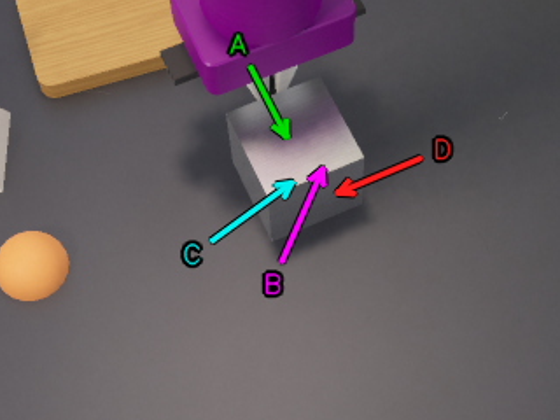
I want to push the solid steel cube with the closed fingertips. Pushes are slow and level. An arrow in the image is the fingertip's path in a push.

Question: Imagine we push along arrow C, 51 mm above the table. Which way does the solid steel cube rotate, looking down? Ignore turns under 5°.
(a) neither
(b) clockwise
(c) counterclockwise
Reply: c

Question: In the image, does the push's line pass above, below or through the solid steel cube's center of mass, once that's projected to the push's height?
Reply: Below it

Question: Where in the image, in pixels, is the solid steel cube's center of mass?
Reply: [295, 159]

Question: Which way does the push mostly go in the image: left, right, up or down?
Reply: right

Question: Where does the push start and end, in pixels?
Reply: From [212, 240] to [291, 182]
